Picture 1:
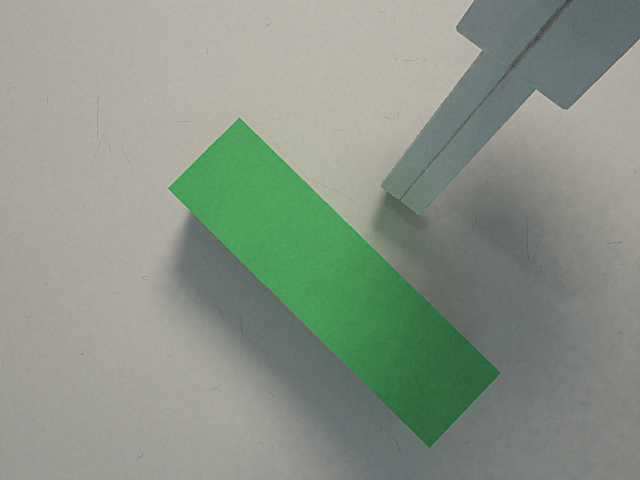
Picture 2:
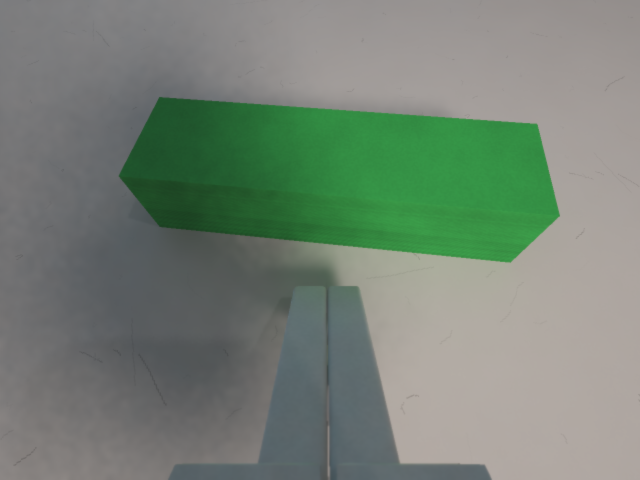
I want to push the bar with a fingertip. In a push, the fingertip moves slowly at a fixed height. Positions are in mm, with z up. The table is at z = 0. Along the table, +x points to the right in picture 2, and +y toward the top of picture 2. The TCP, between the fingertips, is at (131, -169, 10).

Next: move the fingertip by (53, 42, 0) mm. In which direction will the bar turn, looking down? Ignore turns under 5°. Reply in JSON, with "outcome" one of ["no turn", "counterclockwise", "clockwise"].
{"outcome": "counterclockwise"}

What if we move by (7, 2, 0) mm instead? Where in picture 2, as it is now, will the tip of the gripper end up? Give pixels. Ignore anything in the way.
(347, 300)
